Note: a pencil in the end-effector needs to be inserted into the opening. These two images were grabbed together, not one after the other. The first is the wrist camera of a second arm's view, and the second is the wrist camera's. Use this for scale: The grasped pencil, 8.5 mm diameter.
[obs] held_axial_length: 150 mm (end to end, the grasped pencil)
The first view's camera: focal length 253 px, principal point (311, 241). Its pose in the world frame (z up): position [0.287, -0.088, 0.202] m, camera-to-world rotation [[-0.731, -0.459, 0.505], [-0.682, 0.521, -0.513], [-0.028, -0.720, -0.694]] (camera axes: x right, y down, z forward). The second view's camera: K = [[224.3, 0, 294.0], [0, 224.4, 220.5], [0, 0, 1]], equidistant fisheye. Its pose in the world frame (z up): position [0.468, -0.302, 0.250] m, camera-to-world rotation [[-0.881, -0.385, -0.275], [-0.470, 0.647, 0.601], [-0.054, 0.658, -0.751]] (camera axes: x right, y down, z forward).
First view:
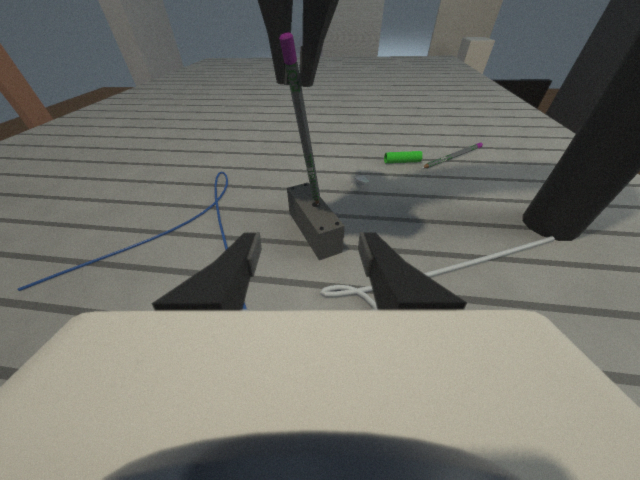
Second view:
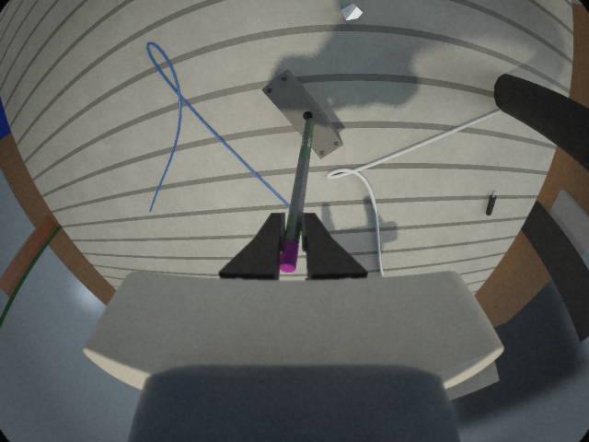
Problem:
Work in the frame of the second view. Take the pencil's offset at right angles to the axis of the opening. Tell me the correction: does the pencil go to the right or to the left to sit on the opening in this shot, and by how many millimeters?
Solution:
To the left, 2.4 millimeters

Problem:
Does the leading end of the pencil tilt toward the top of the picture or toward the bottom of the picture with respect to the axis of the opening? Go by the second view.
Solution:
up

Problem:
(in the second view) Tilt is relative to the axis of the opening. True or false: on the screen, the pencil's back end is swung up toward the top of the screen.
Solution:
False

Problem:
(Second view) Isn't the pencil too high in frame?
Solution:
No
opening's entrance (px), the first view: (316, 204)
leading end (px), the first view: (317, 204)
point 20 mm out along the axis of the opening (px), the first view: (315, 188)
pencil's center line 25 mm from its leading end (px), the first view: (314, 187)
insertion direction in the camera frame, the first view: [0.03, 0.72, 0.69]
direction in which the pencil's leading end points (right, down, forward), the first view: [0.15, 0.57, 0.81]
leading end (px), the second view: (310, 118)
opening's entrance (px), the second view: (307, 116)
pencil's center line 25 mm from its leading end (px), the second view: (308, 131)
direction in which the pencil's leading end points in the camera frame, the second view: [0.12, -0.80, 0.59]
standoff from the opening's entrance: 1.5 mm
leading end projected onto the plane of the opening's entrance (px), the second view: (310, 117)
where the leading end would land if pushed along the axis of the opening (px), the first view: (317, 205)
